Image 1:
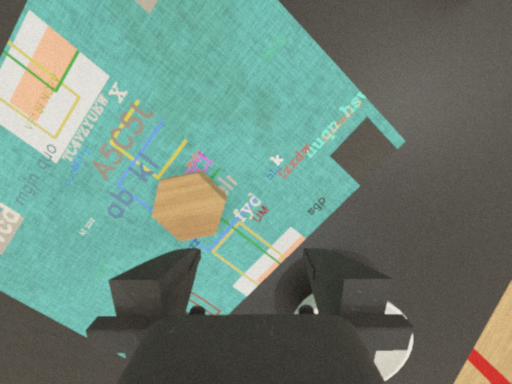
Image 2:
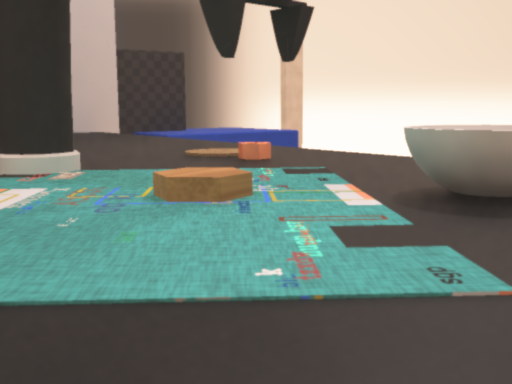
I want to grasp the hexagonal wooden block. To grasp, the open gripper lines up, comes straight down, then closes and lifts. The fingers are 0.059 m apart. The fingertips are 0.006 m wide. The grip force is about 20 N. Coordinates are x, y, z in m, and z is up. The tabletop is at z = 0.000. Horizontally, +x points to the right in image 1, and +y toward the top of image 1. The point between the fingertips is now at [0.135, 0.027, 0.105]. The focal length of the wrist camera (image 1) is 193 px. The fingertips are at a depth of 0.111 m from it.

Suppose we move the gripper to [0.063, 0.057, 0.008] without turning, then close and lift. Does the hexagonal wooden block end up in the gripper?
No.

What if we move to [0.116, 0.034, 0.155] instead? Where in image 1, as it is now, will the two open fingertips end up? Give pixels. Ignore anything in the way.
[97, 319] and [282, 318]

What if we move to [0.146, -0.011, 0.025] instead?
[234, 240] and [291, 240]
